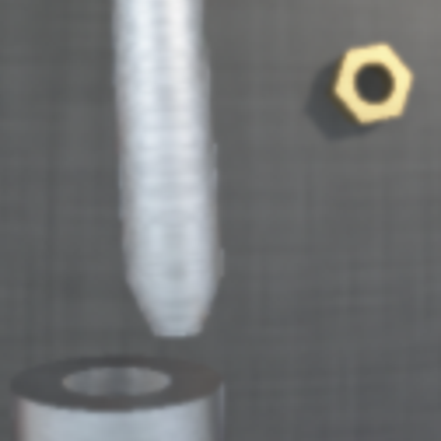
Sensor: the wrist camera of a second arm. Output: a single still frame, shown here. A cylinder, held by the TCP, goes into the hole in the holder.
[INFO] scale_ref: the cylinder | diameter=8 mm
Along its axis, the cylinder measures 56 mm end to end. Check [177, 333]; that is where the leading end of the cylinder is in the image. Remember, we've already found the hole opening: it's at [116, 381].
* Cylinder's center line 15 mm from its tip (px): [166, 152]
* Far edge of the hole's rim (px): [117, 367]
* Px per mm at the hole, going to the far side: 3.3
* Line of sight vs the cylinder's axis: 85°
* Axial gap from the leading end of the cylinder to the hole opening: 4.0 mm
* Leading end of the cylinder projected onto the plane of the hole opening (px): [178, 379]
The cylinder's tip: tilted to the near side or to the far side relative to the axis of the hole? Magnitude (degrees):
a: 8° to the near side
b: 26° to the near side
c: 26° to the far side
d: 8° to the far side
a
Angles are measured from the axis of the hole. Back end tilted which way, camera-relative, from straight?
Away from the camera.
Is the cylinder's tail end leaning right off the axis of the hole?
No
